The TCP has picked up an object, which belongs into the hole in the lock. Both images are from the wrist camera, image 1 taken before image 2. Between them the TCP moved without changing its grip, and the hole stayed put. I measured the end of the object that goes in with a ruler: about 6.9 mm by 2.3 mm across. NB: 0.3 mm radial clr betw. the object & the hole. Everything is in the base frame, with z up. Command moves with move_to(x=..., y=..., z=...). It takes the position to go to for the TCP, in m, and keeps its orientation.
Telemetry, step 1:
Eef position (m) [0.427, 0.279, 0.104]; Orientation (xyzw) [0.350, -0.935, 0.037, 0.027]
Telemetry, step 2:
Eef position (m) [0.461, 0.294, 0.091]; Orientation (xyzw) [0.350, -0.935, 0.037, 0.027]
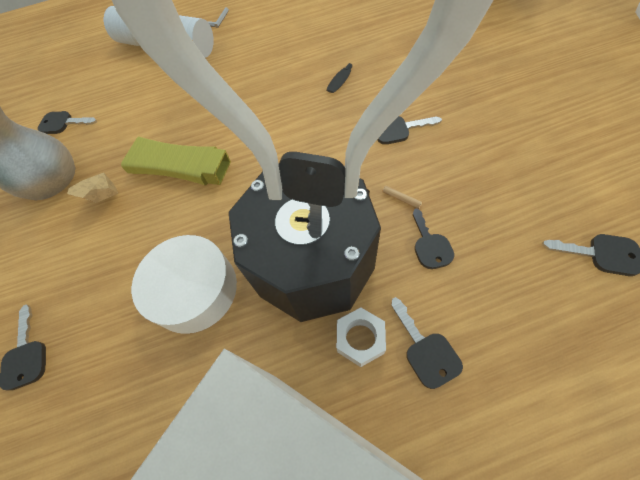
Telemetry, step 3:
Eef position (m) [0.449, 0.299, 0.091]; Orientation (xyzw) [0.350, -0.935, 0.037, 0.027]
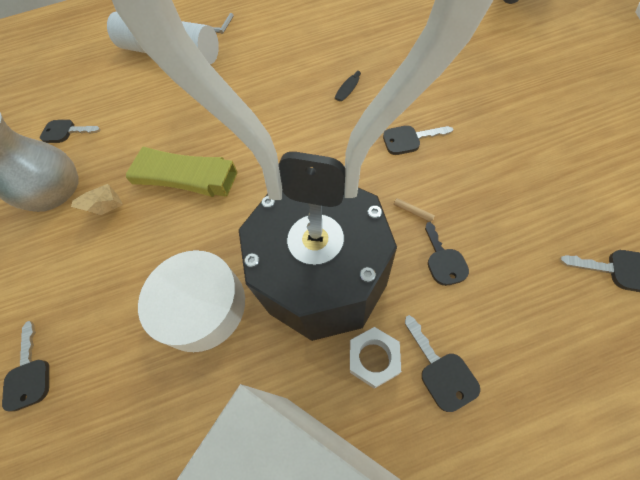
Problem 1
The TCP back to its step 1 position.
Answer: move_to(x=0.427, y=0.279, z=0.104)

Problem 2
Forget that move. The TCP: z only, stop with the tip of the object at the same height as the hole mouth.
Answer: move_to(x=0.449, y=0.299, z=0.089)

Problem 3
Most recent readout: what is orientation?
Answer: [0.350, -0.935, 0.037, 0.027]
